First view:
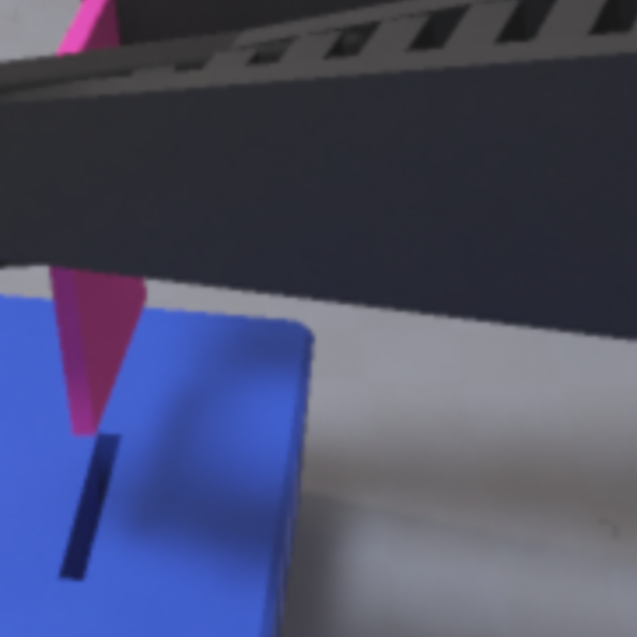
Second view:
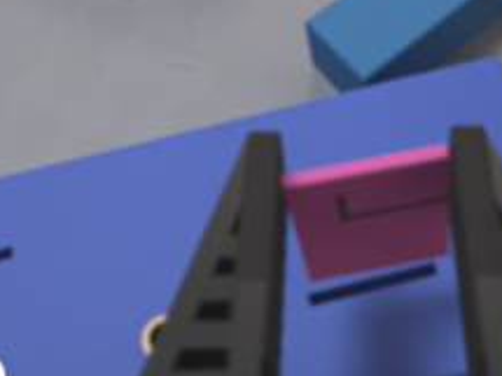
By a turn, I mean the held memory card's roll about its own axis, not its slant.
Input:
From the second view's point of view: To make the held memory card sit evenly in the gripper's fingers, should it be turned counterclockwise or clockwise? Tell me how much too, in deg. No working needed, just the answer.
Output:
9° clockwise
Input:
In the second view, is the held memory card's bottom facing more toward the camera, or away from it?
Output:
Away
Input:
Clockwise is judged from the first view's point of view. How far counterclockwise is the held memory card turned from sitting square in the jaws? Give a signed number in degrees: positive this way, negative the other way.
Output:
9
